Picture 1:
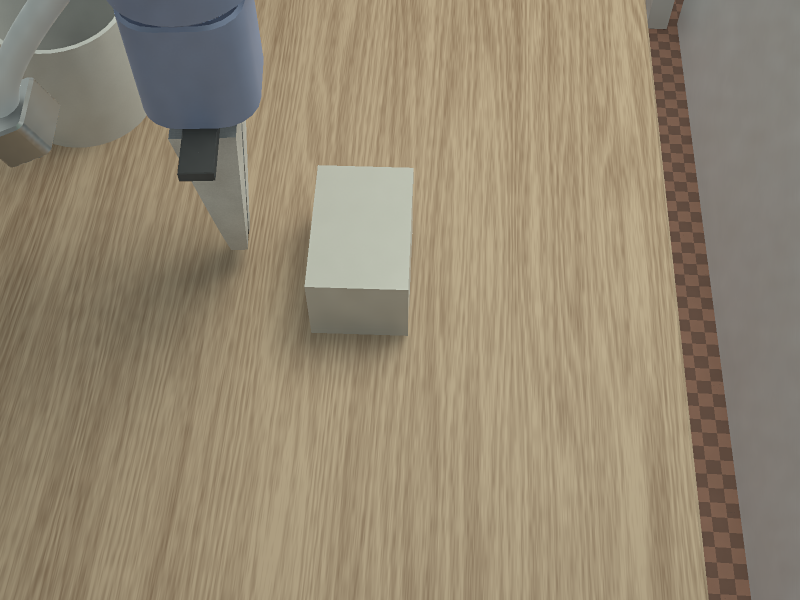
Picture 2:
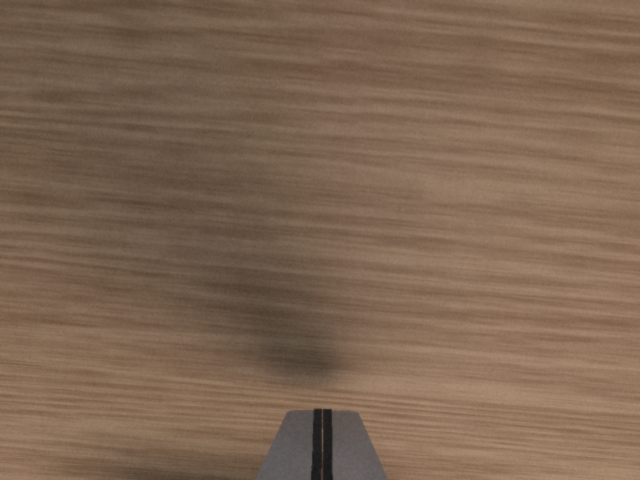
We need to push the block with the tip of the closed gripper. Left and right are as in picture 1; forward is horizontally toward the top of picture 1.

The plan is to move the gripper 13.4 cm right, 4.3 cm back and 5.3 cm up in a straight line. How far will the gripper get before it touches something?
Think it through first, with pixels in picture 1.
Path of the gripper's tip: [240, 239] to [475, 245]
Height above the table: 1.3 cm to 6.5 cm
After 4.3 cm, a finger hits the block at [310, 239].
Answer: About 4.3 cm
